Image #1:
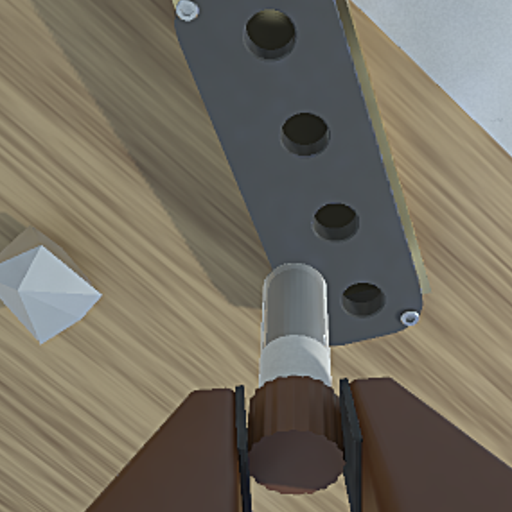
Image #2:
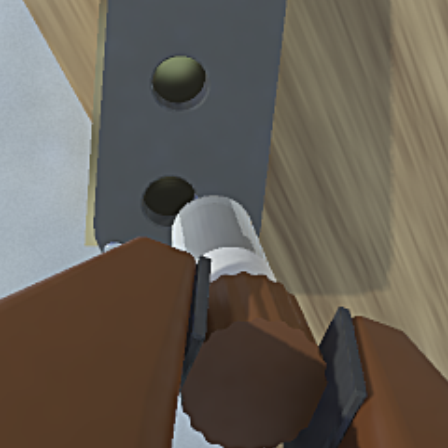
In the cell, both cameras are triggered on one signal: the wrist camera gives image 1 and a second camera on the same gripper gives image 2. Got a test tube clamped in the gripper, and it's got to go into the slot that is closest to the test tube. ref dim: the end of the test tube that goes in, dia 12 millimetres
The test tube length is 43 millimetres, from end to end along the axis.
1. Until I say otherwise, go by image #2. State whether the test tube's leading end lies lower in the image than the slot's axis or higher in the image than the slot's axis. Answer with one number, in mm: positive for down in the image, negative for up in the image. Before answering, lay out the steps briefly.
Tip at (211, 231), slot at (180, 84)
Gap along the axis ≈ 74.9 mm
Pushed straight in, it lands at (180, 102)
Its miss has a component of 18.5 px down in the image
Scale that way ≈ 4.15 px/mm
Offset = 18.5 / 4.15 = 4.5 mm
Answer: 4.5

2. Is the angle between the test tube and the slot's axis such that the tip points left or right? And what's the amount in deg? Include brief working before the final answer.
Tip at (211, 231)
30 mm back along its center line: (237, 325)
If it were straight, that would be at (236, 335)
The difference has a component of 0.7 px right
At about 8.6 px/mm, that's 0.7 / 8.6 = 0.1 mm
Its rear end leans asin(0.1 / 30) = 0° that way
Answer: 0°

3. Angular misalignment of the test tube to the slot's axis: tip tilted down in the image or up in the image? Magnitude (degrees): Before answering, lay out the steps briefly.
Tip at (211, 231)
30 mm back along its center line: (237, 325)
If it were straight, that would be at (236, 335)
The difference has a component of 10.1 px up in the image
At about 7.73 px/mm, that's 10.1 / 7.73 = 1.3 mm
Its rear end leans asin(1.3 / 30) = 2° that way, so its tip points down in the image
Answer: 2° down
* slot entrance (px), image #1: (304, 135)
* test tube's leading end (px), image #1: (294, 285)
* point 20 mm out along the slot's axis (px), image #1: (304, 170)
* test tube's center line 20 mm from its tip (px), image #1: (294, 356)
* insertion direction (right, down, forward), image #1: [0.05, -0.55, 0.84]
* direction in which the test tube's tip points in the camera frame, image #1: [0.03, -0.58, 0.81]
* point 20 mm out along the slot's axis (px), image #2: (186, 106)
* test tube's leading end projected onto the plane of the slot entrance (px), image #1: (298, 121)
